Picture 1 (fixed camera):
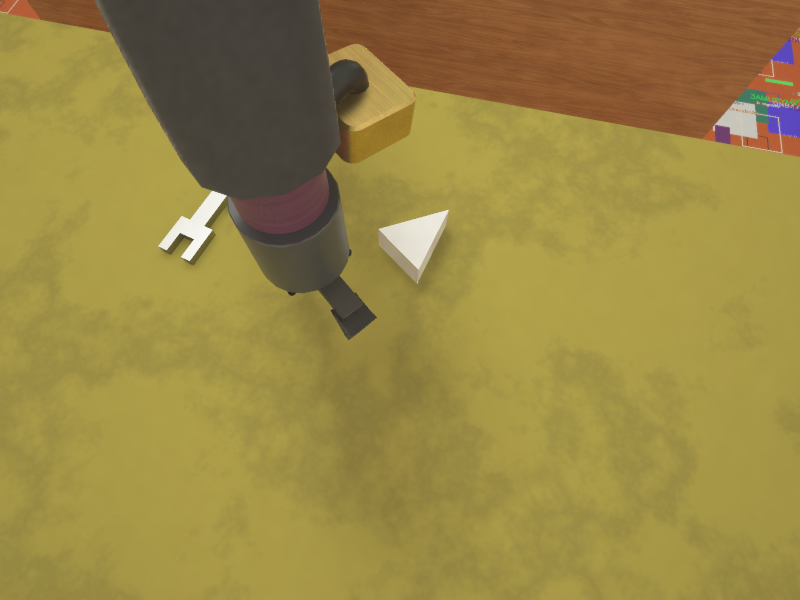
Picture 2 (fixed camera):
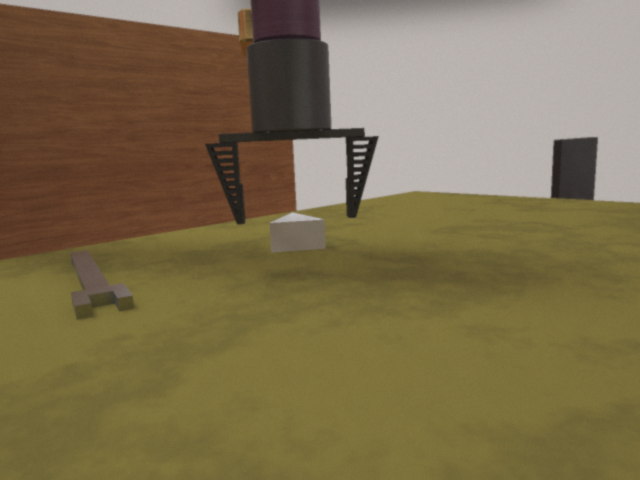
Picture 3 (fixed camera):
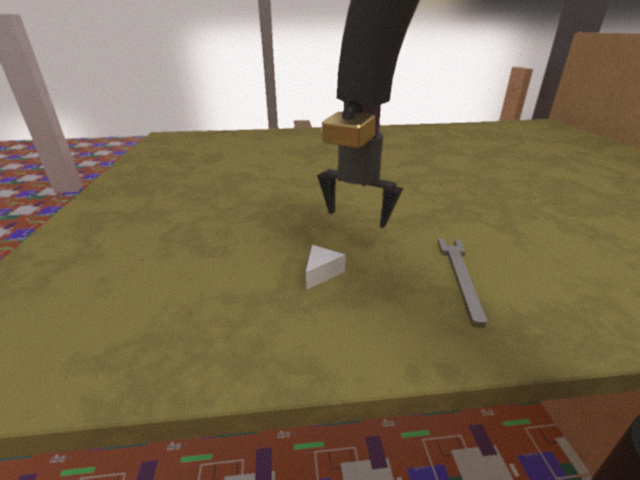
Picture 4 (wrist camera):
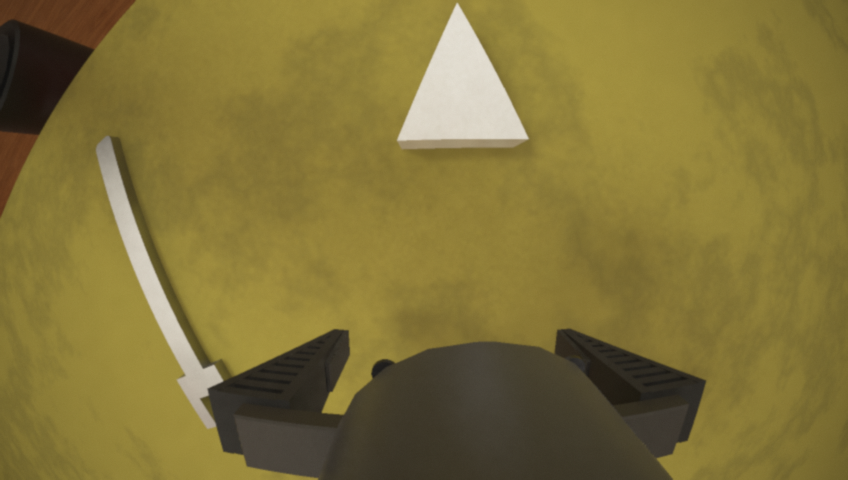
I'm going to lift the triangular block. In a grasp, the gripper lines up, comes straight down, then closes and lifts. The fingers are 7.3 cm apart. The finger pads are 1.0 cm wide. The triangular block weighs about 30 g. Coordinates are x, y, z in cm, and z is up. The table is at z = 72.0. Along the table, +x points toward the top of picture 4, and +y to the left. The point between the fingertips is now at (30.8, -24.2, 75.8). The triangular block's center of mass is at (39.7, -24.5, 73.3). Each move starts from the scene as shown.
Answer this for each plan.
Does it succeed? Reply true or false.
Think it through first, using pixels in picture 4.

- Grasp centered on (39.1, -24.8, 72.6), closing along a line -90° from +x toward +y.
Open fingertips: (374, 116) and (549, 121)
Their height above the table: 0.6 cm
Way in: clear.
The fingers overlap it by 1.9 cm from their tips.
Width at the pads: 4.0 cm
Once gripped, the pads press on it about 25° from head-on.
Weight: about 30 g
Center of mass: (459, 98), 0.6 cm horizontally from the middle of where it's gripped
The pads can hold that.
Answer: true

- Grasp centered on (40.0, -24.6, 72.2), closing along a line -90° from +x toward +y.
Open fingertips: (373, 98) and (542, 103)
Their height above the table: 0.2 cm
Way in: clear.
The fingers overlap it by 2.3 cm from their tips.
Width at the pads: 3.2 cm
Once gripped, the pads press on it about 25° from head-on.
Weight: about 30 g
Center of mass: (459, 98), 0.3 cm horizontally from the middle of where it's gripped
The pads can hold that.
Answer: true

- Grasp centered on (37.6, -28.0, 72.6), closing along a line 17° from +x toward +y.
Open fingertips: (512, 74) and (561, 237)
Their height above the table: 0.6 cm
Way in: clear.
Between the pads: nothing. They close 0.4 cm to the side of it.
Answer: false

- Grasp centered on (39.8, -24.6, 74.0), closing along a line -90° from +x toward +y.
Open fingertips: (365, 91) and (555, 97)
Their height above the table: 2.0 cm
Way in: clear.
The fingers overlap it by 0.5 cm from their tips.
Width at the pads: 3.4 cm
Once gripped, the pads press on it about 25° from head-on.
Weight: about 30 g
Center of mass: (459, 98), 0.1 cm horizontally from the middle of where it's gripped
The pads can hold that.
Answer: true

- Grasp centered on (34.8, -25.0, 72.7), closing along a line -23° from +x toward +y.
Open fingertips: (433, 300) and (503, 139)
Their height above the table: 0.7 cm
Way in: a finger hits the triangular block at (525, 136).
Answer: false
